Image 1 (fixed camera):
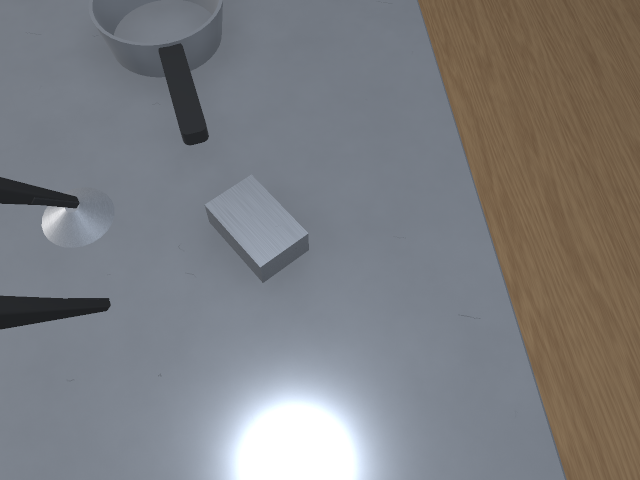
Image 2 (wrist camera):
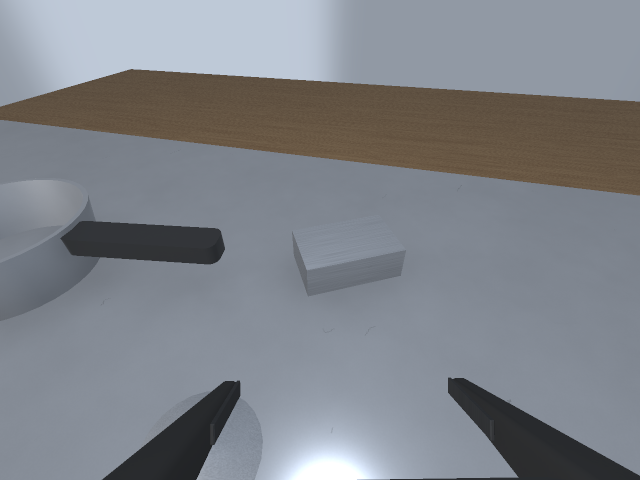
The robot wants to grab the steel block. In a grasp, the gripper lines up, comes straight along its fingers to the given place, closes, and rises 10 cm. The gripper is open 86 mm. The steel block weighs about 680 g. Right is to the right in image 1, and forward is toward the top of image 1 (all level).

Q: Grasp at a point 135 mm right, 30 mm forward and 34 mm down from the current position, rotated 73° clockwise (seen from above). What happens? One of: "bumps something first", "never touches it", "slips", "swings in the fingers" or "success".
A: success
